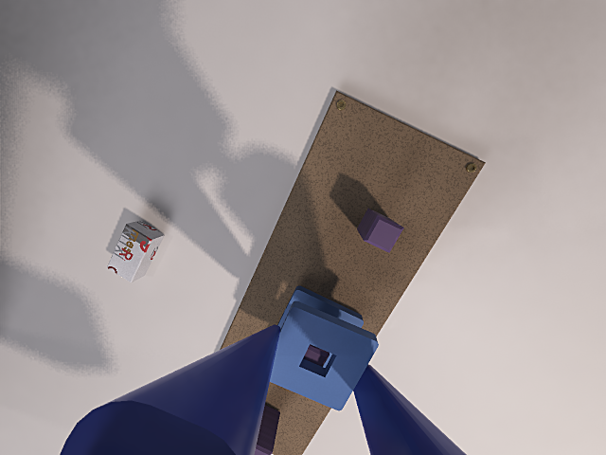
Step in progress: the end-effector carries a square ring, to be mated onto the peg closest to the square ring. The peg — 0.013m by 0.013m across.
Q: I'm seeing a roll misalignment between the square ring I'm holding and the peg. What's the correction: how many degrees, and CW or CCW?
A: 2.8° CW

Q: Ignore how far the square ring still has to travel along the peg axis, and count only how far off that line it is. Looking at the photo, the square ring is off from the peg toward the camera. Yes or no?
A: Yes

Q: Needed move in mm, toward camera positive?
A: -5.6 mm

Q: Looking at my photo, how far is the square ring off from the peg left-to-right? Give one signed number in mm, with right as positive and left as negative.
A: +2.5 mm

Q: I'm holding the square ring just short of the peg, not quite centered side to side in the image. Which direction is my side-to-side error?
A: Rightward.
